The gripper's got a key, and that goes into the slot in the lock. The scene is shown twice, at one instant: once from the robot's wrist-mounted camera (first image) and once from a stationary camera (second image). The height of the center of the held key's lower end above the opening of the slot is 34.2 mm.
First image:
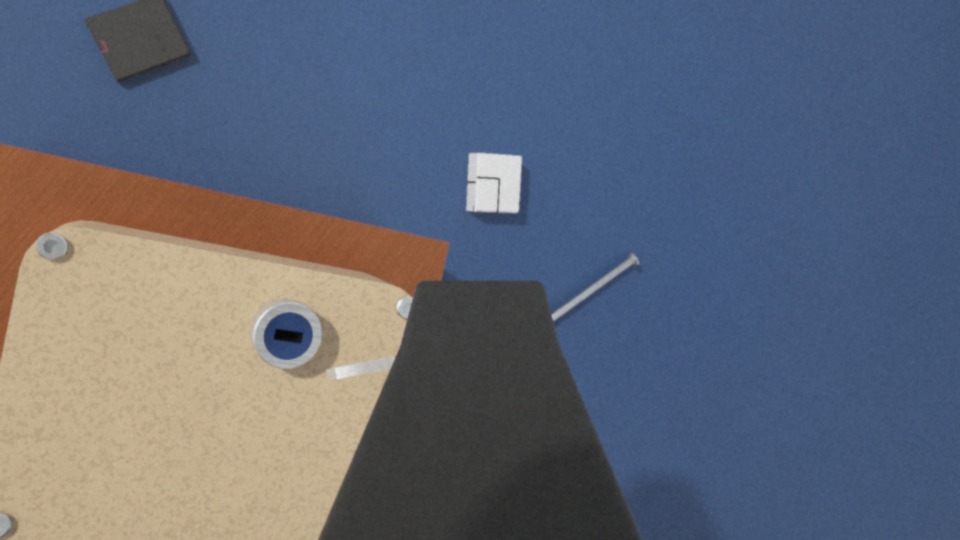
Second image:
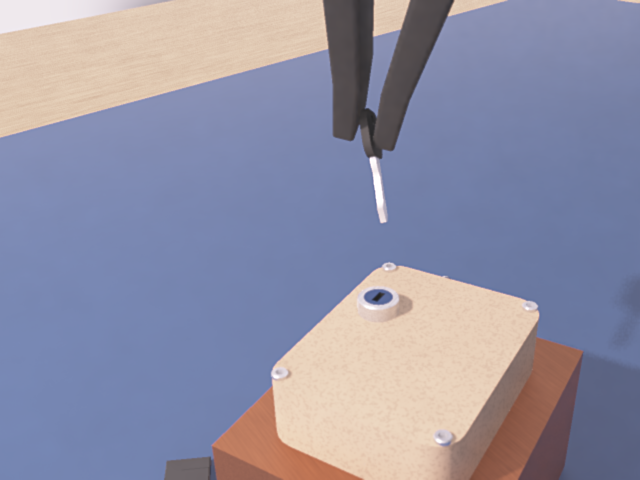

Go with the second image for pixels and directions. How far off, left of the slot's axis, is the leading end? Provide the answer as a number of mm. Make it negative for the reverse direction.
-2

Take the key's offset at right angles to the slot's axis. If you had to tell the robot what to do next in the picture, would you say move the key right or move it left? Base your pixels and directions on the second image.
I'd say move it left.

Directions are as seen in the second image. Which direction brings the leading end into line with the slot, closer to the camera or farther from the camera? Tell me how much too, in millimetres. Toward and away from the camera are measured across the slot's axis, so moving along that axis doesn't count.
closer, 2 mm

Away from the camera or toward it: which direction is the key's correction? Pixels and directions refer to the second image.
Toward the camera.

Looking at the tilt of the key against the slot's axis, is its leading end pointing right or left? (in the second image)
right

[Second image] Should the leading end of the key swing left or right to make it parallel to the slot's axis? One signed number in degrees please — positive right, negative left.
-8

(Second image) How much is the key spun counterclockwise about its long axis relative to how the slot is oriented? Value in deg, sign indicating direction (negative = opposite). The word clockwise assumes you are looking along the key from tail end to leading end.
16

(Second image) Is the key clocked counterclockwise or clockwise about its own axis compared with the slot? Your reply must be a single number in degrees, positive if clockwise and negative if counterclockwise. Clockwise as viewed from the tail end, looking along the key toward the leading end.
-16

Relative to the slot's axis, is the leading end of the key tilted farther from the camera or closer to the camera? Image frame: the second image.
closer

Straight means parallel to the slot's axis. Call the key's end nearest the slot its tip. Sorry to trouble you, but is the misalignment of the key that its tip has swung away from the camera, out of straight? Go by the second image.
No
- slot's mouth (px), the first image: (288, 336)
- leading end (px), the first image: (330, 373)
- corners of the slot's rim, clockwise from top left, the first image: (275, 328), (303, 332), (301, 343), (273, 339)
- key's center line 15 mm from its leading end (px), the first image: (378, 365)
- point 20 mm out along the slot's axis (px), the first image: (303, 353)
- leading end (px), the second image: (383, 222)
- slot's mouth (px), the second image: (378, 296)
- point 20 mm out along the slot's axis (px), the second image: (378, 255)
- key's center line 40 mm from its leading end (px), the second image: (369, 125)
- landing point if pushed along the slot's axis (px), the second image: (383, 293)
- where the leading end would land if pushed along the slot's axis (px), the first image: (300, 341)

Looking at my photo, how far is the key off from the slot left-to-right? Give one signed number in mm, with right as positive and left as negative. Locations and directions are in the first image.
+3 mm

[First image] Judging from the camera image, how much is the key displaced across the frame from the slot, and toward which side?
3 mm toward the right
